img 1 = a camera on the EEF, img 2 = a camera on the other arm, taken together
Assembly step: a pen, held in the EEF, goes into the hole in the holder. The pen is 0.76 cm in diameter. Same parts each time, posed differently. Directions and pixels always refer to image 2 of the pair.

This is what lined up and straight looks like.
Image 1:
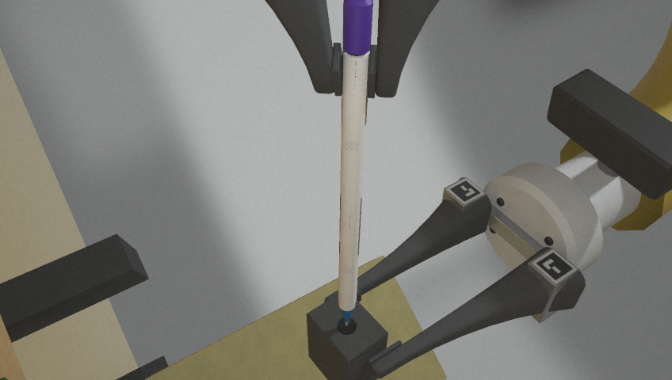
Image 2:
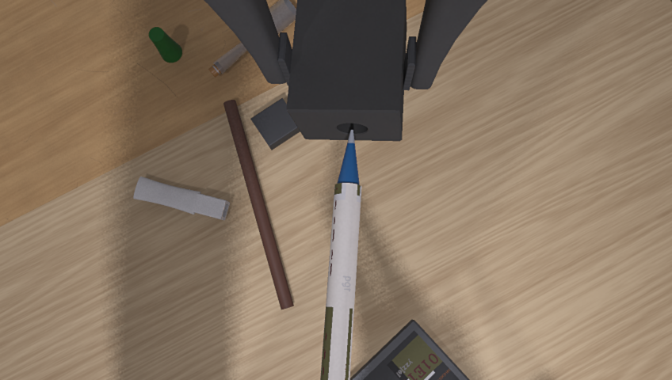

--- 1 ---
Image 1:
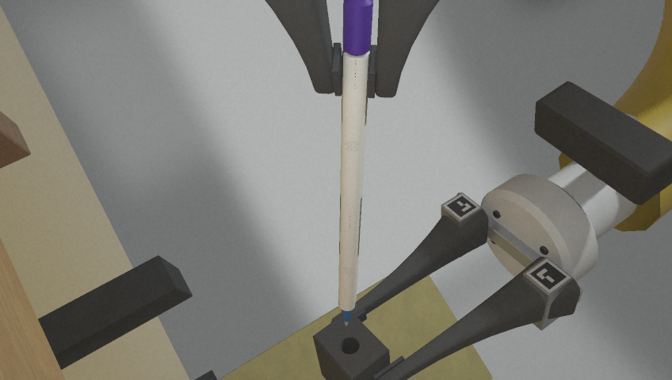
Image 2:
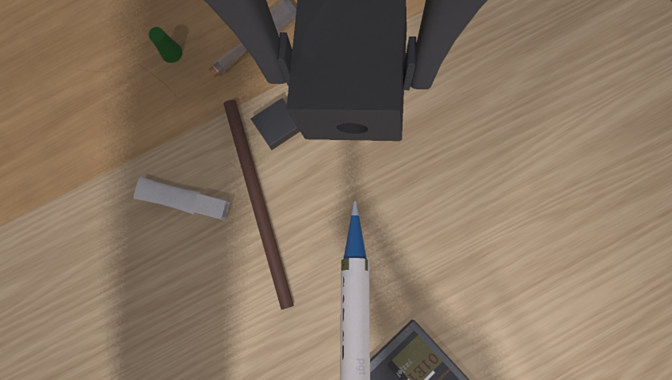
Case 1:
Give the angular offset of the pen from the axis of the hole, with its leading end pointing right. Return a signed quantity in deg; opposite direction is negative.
-3
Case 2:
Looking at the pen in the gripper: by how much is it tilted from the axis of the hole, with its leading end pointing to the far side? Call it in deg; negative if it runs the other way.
+5
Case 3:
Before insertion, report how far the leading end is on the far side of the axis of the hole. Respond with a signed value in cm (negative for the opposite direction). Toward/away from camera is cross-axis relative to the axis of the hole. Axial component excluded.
+0.11
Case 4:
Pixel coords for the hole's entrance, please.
(352, 129)

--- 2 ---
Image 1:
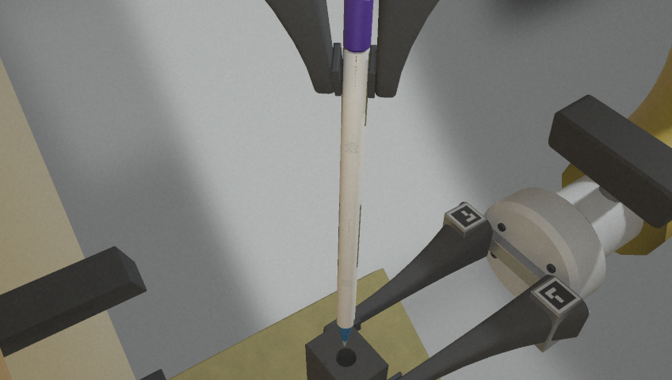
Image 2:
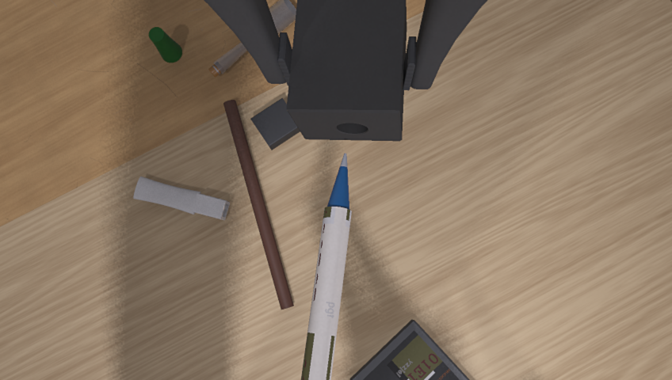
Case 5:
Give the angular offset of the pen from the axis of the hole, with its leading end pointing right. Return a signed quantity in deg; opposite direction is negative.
+3
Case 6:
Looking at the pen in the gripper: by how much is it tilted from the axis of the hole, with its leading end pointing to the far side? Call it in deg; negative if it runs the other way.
+2
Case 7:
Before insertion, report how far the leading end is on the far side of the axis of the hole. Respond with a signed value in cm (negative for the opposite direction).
+0.01
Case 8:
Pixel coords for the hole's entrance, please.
(352, 129)
